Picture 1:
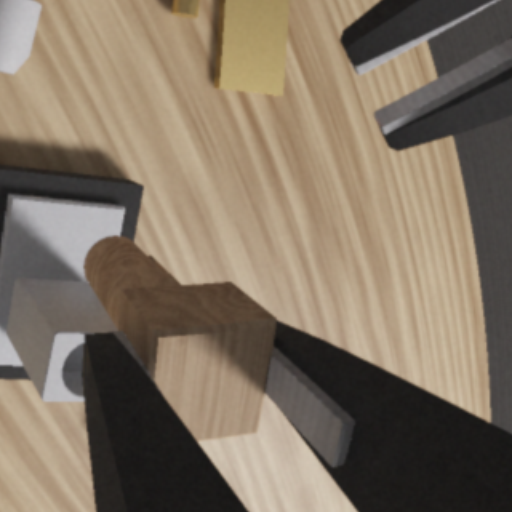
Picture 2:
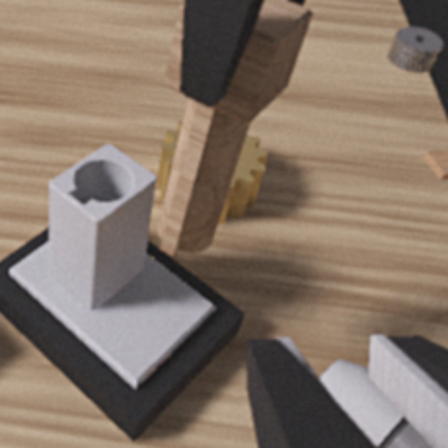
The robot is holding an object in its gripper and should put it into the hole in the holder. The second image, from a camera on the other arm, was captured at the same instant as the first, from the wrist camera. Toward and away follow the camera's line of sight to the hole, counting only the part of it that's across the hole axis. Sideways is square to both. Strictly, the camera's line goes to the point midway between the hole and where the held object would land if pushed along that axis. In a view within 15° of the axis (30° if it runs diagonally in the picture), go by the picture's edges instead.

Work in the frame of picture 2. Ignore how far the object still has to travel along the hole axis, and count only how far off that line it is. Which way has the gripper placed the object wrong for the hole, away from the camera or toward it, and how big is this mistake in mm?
Toward the camera, 17 mm.
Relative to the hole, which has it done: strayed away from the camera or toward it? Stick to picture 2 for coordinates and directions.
toward
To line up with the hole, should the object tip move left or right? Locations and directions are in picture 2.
left
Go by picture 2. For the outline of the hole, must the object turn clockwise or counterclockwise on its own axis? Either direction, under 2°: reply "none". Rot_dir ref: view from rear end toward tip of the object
clockwise
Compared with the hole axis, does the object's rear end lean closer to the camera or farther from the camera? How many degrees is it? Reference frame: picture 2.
farther, 7°
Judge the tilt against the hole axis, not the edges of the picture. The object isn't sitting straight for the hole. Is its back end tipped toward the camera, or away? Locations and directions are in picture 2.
Away
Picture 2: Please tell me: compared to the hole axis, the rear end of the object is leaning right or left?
right
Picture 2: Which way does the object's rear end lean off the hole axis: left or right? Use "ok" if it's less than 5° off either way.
ok
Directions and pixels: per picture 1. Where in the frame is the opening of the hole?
(93, 368)
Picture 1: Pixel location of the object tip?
(113, 264)
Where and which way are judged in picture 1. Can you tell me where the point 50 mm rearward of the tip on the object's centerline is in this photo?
(174, 342)
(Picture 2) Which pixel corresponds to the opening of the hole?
(103, 179)
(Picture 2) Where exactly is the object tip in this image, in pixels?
(185, 232)
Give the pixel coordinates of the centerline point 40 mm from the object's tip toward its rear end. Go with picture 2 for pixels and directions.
(218, 115)
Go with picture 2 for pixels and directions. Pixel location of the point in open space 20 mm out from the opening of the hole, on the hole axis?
(107, 130)
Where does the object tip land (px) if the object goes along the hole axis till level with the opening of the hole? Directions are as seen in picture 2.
(184, 235)
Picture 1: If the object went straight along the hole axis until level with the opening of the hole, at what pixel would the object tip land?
(111, 263)
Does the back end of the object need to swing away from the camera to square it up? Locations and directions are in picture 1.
Yes
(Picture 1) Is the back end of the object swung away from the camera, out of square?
No
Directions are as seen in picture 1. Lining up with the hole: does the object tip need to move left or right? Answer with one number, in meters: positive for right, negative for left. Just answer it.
-0.023
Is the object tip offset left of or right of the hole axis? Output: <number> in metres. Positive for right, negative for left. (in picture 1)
0.023
